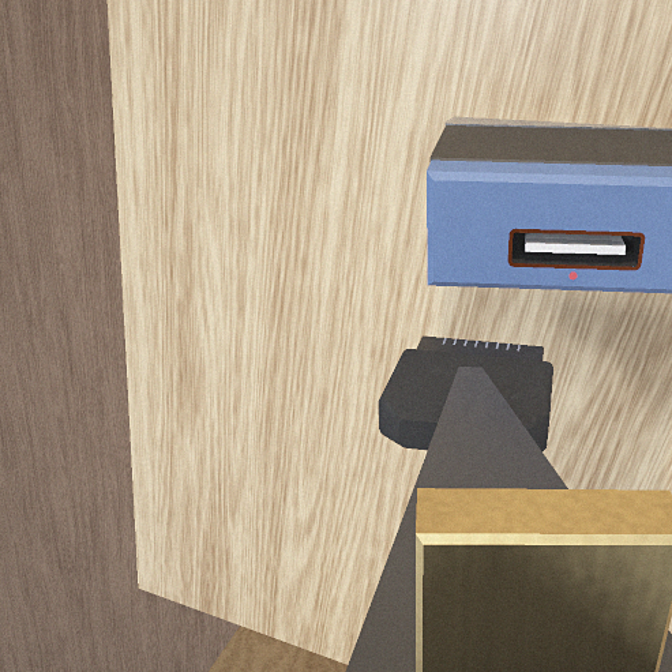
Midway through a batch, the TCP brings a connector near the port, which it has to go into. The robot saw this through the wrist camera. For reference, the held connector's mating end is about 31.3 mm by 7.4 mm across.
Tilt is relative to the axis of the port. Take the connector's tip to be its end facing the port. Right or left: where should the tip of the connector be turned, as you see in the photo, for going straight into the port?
left
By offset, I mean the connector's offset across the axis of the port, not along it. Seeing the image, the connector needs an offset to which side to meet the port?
The right
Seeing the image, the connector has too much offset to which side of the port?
The left
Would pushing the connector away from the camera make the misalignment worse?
Yes
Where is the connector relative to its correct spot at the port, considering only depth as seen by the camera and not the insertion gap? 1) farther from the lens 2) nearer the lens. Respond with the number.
1
